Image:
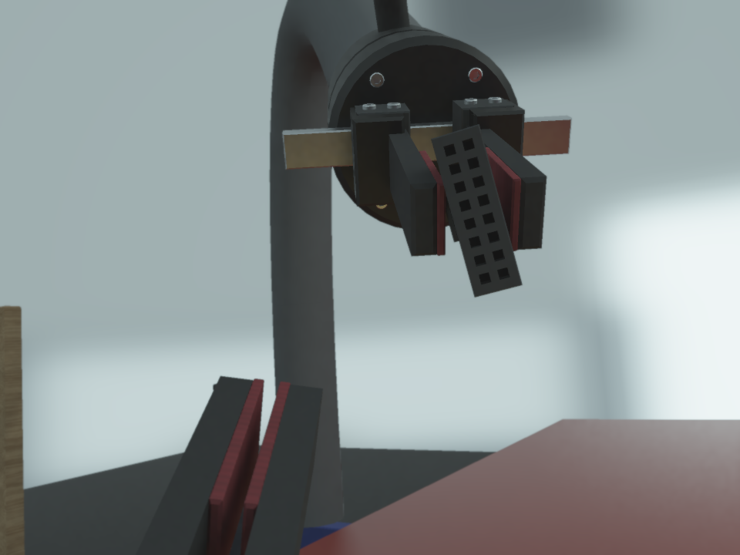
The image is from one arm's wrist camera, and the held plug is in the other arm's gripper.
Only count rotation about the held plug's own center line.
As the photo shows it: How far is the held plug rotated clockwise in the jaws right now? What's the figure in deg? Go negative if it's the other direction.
-13
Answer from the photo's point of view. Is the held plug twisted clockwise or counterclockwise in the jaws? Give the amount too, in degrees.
13 degrees counterclockwise
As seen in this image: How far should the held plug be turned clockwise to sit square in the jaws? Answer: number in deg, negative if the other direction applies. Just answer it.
13
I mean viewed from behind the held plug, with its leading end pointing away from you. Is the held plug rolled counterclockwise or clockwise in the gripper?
Clockwise
